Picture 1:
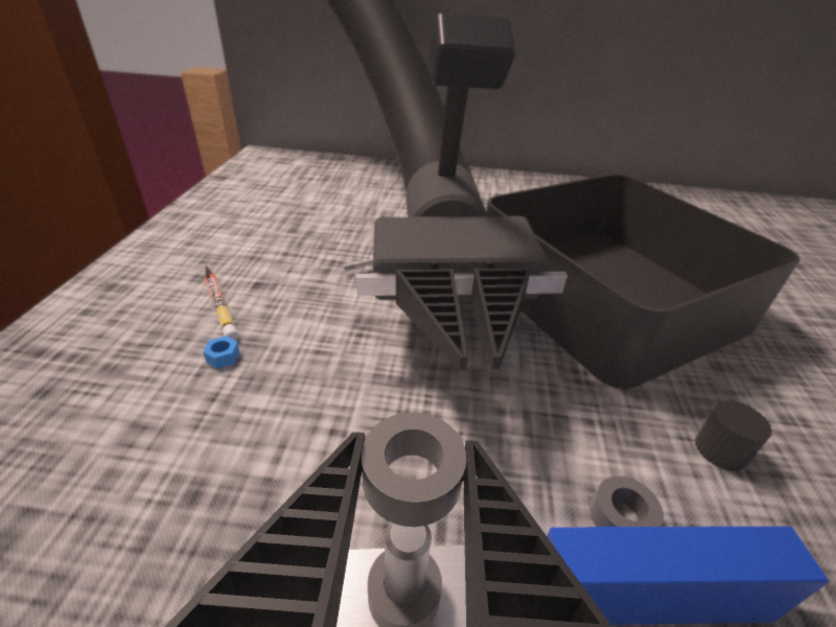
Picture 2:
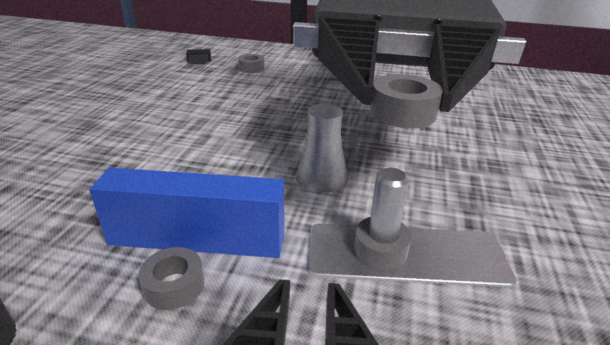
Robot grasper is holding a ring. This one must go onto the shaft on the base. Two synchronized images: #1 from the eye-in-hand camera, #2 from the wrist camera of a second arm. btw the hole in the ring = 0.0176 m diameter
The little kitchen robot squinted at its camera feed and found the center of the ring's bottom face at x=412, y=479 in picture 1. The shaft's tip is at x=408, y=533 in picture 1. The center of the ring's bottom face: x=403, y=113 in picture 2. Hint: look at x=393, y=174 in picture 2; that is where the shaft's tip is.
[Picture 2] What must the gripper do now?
It's lined up and straight, so slide it straight on.
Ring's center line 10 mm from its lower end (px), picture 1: x=413, y=460
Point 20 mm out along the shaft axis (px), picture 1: x=410, y=504
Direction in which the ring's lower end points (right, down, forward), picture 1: [-0.05, 0.79, 0.61]
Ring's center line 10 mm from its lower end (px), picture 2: x=406, y=93
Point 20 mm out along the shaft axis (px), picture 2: x=398, y=140
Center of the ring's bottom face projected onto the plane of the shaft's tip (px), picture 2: x=393, y=174
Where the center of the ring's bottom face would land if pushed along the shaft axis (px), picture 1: x=408, y=533
